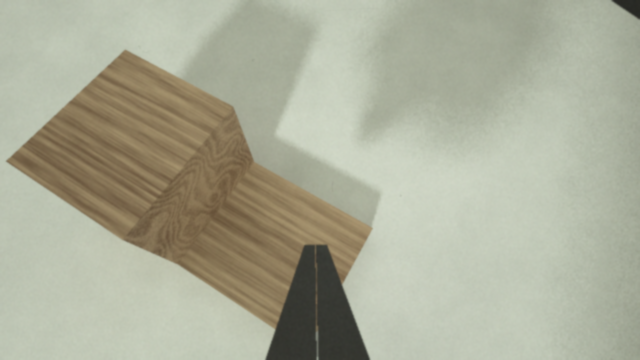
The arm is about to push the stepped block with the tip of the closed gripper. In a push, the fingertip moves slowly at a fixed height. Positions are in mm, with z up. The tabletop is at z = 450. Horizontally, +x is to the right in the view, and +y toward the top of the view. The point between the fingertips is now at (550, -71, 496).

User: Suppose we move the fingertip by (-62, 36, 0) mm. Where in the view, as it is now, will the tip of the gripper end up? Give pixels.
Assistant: (156, 160)

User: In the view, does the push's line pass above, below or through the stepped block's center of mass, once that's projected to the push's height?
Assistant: Through it

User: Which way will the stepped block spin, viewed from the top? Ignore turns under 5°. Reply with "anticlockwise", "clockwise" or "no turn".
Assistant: no turn

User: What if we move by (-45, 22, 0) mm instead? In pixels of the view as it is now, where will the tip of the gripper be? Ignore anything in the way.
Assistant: (196, 193)

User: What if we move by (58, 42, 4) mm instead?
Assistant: (466, 143)

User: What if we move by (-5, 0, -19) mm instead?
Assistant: (302, 262)

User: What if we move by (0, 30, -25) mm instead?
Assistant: (315, 197)

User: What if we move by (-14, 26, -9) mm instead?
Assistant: (282, 192)

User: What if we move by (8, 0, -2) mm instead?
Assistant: (338, 254)
